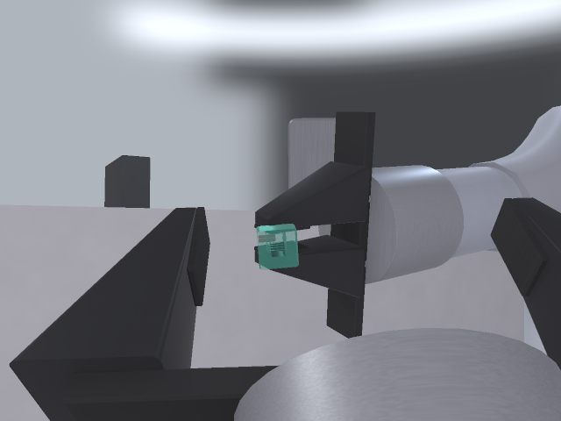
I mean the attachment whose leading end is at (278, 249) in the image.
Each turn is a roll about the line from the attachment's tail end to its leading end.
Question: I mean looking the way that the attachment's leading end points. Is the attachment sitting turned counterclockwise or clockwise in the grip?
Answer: Clockwise
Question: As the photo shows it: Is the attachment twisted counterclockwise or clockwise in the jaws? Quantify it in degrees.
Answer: 5 deg counterclockwise
